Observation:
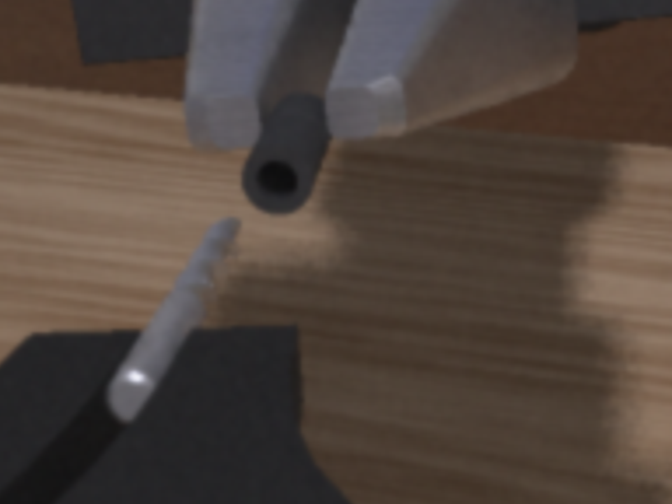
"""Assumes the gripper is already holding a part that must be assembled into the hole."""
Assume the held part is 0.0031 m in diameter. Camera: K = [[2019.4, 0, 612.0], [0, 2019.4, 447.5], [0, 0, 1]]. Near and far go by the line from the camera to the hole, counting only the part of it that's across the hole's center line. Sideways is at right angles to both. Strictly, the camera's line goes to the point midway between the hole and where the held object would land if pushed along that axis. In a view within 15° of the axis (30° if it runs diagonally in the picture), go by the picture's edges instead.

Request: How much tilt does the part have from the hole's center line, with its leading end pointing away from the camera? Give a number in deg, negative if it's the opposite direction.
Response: 4

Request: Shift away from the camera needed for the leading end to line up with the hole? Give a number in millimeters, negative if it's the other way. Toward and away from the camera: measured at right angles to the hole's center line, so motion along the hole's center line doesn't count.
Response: -3.6
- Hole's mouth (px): (277, 180)
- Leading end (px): (228, 233)
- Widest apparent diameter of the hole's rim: 42 px
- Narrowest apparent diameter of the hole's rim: 40 px
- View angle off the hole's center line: 15°
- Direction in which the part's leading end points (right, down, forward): [-0.07, -0.30, 0.95]
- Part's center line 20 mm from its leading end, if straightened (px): (191, 307)
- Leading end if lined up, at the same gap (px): (266, 204)
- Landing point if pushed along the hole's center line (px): (240, 208)
